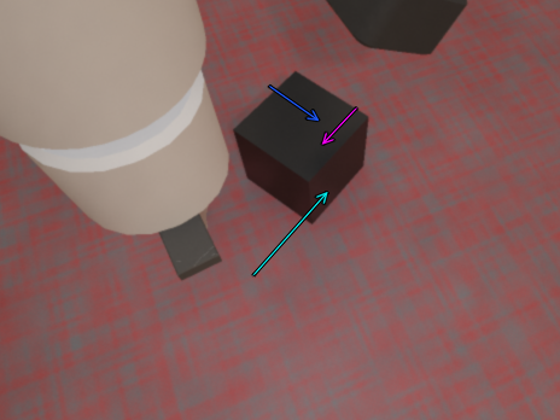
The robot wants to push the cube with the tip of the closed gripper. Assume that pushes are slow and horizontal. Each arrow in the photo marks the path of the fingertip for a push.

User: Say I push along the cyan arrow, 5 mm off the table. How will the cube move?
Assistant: It slides, and turns counterclockwise by about 40° (seen from above).
